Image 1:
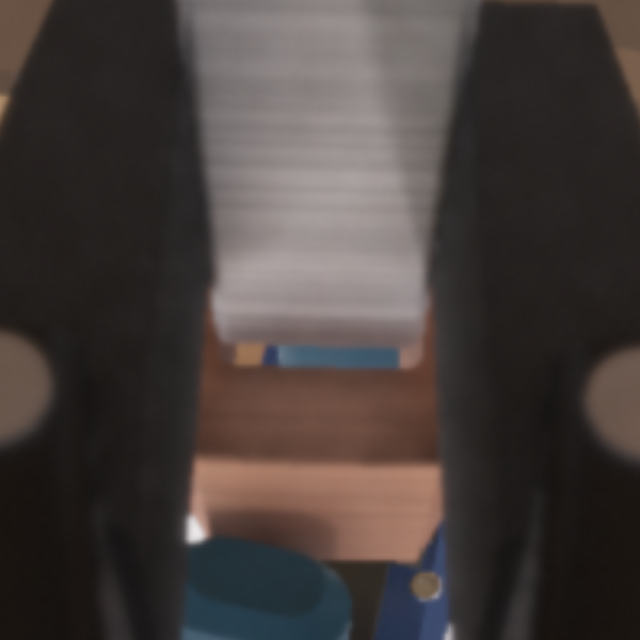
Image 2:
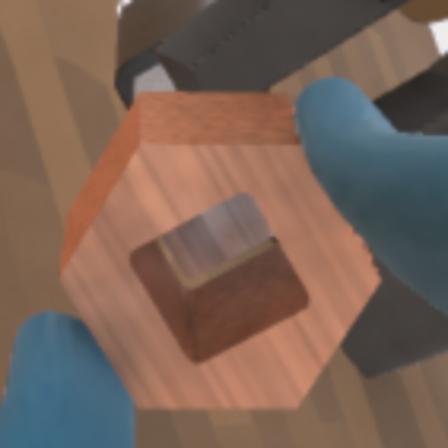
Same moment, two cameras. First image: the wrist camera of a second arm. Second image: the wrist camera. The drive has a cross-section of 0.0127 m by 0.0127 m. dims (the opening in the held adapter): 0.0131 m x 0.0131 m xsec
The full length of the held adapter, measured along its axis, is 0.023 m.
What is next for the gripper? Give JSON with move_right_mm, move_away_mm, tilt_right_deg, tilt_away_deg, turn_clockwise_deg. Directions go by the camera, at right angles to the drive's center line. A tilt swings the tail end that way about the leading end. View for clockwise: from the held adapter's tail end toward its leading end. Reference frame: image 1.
{"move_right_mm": 0.0, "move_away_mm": 0.0, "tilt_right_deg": 0, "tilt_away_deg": 0, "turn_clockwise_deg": 0}

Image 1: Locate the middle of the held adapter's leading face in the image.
[320, 274]

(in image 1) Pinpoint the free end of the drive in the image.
[321, 254]

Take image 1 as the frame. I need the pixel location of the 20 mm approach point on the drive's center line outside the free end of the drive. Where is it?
[318, 373]

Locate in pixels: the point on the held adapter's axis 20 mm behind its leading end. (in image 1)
[317, 387]

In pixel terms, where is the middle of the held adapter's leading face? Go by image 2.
[210, 212]

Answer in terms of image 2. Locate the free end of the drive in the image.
[209, 205]

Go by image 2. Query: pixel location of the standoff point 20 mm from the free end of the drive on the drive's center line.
[217, 261]

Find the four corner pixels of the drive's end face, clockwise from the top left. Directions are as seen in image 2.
[128, 184], [233, 127], [290, 226], [187, 281]

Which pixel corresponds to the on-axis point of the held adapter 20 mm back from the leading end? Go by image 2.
[218, 269]

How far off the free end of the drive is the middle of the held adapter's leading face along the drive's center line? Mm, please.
3 mm

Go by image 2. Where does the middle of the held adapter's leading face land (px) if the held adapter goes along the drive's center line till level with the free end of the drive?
[209, 205]

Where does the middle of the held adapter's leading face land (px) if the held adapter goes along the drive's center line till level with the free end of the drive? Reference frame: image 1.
[320, 254]
